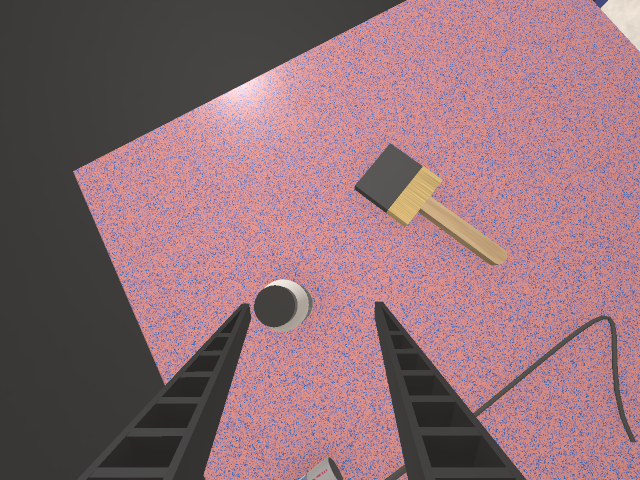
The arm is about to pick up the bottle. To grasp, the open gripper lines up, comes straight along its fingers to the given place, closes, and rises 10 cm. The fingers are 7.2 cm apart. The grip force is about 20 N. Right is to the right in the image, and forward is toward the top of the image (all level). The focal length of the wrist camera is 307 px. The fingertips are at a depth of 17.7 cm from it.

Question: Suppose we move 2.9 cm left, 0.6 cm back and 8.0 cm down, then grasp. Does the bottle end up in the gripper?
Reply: Yes.

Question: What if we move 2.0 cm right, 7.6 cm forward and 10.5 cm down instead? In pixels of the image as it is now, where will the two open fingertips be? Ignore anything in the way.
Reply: (301, 225) and (377, 224)

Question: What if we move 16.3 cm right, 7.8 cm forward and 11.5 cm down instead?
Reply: (448, 224) and (522, 223)

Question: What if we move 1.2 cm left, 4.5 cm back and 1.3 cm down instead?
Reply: (233, 387) and (354, 386)

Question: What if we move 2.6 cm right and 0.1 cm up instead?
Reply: (295, 310) and (420, 309)
